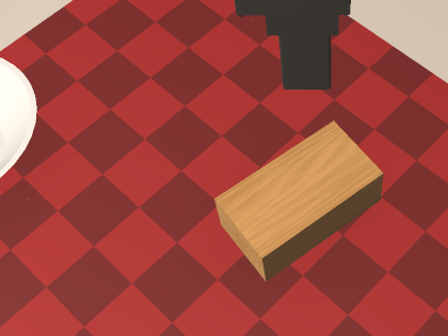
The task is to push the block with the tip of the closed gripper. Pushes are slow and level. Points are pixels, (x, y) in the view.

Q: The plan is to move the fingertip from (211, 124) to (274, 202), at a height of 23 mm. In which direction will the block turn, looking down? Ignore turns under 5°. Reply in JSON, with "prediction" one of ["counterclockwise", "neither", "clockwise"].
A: {"prediction": "counterclockwise"}
